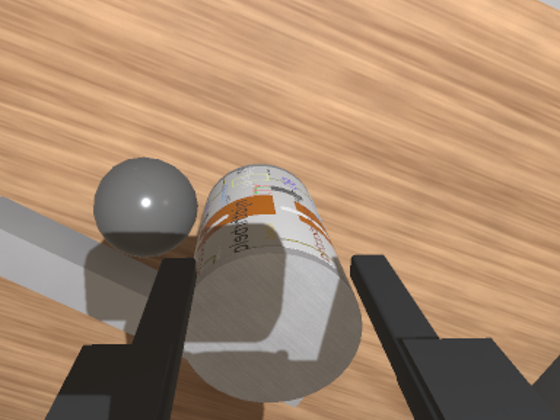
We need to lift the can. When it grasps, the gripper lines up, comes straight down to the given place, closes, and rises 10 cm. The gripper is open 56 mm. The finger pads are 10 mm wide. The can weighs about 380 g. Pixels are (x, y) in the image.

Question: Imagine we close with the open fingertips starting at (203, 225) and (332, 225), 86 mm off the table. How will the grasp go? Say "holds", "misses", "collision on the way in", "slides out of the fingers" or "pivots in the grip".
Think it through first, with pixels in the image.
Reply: Way in: clear.
The fingers overlap it by 24 mm from their tips.
They meet a corner or a slope.
That's too steep for friction to hold.
Answer: slides out of the fingers
